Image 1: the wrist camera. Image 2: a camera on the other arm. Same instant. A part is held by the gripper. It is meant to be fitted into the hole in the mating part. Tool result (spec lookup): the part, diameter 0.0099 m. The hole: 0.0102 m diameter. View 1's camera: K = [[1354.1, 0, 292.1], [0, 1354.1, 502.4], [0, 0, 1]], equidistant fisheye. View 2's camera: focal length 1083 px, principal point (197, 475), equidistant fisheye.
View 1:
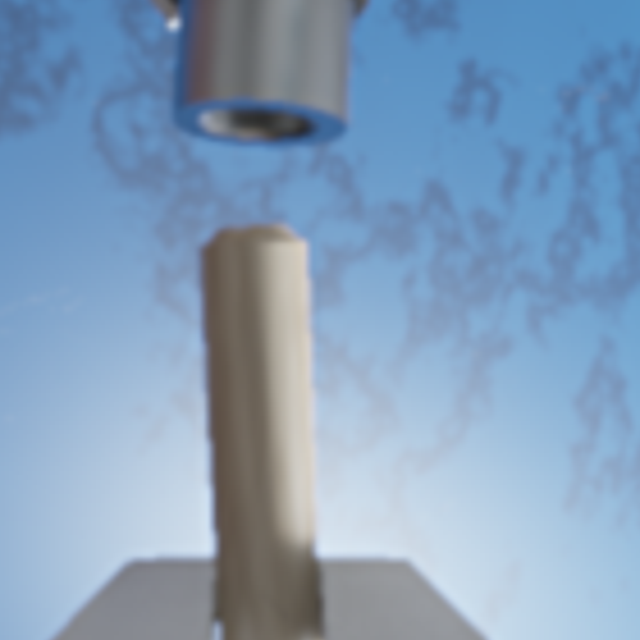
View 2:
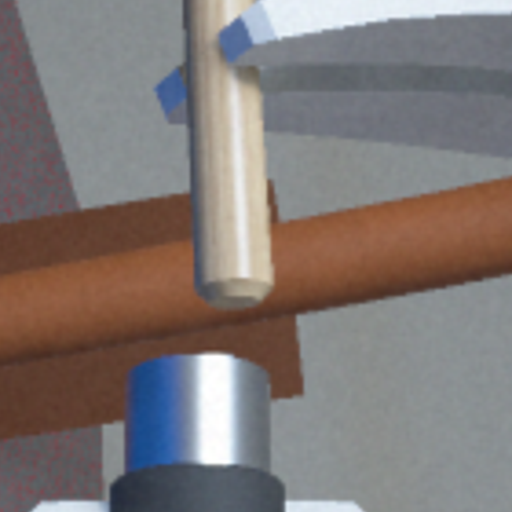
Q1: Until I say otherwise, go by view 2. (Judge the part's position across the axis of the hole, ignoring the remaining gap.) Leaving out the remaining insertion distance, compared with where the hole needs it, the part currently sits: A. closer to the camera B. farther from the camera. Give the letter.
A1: B
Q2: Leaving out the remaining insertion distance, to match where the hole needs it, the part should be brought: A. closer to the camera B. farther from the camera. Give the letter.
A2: A
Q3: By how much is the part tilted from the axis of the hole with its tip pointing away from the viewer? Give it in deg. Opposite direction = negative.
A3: 8
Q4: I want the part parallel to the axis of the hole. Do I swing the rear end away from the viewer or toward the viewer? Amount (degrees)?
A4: Away, 8°
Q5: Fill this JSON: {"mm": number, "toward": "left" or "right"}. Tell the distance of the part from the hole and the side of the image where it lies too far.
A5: {"mm": 4.6, "toward": "right"}
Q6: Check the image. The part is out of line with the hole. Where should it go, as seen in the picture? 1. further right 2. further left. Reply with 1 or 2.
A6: 2
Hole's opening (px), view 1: (259, 124)
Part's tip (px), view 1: (251, 228)
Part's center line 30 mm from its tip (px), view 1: (265, 552)
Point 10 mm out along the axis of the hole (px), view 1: (253, 224)
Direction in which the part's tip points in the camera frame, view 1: [-0.04, -0.99, -0.12]
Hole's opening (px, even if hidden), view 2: (197, 379)
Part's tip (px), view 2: (234, 302)
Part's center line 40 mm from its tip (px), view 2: (219, 26)
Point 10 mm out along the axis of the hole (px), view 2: (197, 303)
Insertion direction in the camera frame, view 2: [0.00, 0.97, -0.25]
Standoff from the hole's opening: 11.5 mm
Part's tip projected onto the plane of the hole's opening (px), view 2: (235, 388)
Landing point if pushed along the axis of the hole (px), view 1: (258, 108)
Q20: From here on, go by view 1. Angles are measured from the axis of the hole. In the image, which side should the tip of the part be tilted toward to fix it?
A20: Right
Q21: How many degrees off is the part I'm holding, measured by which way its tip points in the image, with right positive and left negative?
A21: -6°
